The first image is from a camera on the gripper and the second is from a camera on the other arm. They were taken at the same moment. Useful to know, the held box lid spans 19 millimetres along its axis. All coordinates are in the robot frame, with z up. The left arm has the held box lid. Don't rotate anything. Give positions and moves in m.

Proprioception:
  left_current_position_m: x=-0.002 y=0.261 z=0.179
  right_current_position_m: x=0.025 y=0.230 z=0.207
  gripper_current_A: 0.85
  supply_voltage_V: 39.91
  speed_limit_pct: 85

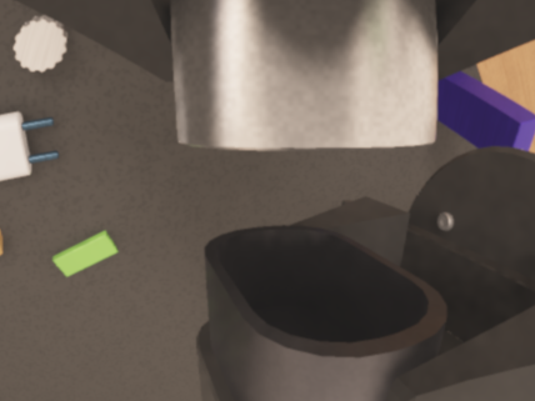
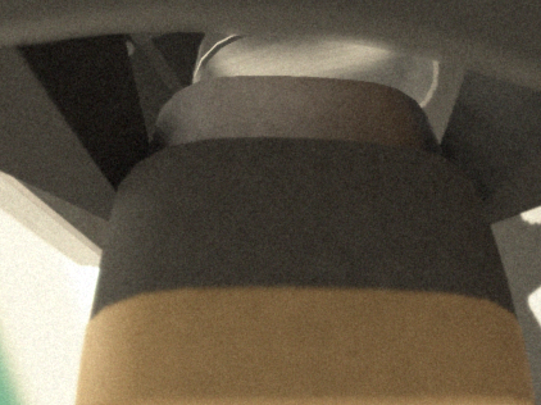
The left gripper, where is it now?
x=-0.002 y=0.261 z=0.179

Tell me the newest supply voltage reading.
39.91 V
